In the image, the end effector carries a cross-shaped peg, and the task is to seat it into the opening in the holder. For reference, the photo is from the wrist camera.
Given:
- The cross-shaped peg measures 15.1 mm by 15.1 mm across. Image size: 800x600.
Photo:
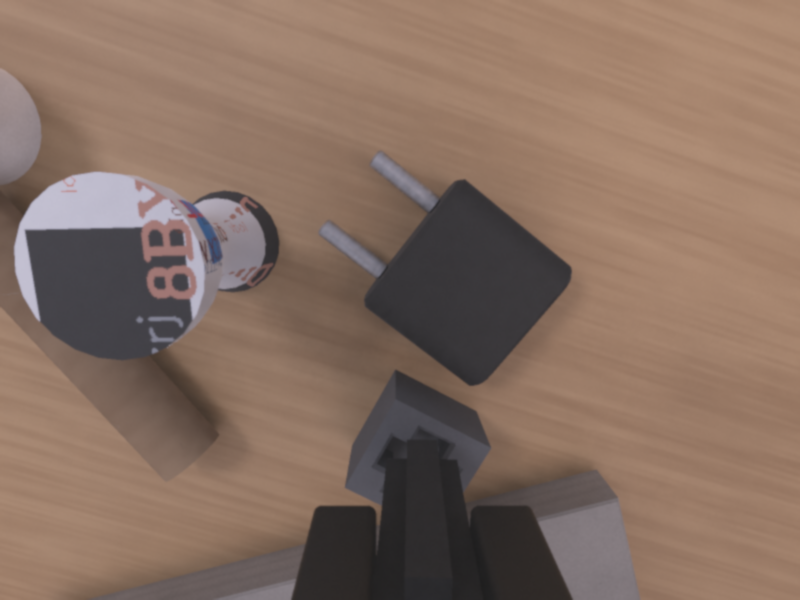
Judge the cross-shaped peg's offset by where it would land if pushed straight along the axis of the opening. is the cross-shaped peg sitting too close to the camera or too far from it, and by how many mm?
too close to the camera, 2 mm
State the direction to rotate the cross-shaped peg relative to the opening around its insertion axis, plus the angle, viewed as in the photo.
clockwise, 28°
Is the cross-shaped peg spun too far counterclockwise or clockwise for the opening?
Counterclockwise
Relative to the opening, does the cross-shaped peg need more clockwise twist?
Yes.
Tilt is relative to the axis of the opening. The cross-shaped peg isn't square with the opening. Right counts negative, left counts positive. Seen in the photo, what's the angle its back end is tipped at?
2°
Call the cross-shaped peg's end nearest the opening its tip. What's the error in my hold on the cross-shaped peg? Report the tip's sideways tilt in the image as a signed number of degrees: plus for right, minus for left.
2°
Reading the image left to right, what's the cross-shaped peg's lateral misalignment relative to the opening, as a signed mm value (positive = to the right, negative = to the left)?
+1 mm
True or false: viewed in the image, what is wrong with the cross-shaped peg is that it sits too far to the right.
True
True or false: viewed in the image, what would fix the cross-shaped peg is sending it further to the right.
False
